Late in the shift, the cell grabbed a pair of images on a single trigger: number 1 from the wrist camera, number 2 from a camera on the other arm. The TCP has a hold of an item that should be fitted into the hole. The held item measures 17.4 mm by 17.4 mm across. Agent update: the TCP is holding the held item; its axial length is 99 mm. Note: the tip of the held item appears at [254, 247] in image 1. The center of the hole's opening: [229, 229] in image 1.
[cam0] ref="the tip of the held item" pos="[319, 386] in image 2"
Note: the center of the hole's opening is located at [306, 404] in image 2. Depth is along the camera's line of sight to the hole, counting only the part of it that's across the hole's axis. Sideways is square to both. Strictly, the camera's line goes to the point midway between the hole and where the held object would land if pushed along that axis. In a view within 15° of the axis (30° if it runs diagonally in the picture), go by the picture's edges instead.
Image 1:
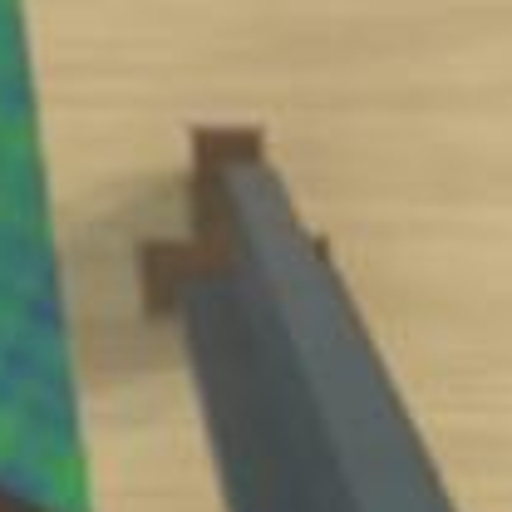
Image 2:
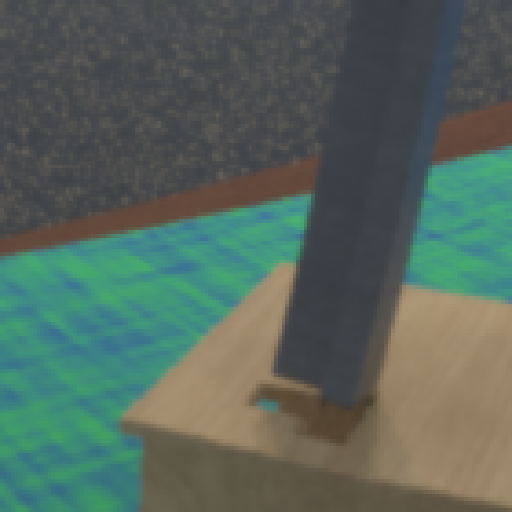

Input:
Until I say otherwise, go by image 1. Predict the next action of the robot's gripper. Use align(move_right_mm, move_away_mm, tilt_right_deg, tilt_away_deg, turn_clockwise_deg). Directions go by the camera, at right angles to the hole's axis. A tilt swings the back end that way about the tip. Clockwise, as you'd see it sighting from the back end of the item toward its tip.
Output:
align(-3.1, 0.2, -14, 1, 0)
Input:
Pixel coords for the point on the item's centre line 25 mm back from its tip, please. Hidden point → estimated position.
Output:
[291, 342]
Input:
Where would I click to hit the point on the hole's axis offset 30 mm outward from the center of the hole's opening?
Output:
[191, 318]
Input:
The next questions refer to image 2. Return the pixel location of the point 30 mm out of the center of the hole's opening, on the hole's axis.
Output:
[319, 250]
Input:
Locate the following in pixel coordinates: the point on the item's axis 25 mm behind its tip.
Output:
[351, 252]
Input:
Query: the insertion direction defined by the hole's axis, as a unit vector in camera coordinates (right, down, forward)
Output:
[-0.02, 0.99, 0.17]
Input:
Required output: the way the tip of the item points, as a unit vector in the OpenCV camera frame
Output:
[-0.20, 0.98, 0.00]
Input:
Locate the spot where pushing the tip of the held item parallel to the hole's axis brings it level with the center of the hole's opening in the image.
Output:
[318, 399]
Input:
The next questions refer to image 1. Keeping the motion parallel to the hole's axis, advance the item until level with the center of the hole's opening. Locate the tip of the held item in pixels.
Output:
[256, 241]
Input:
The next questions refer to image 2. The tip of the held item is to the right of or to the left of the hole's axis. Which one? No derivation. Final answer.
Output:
Right
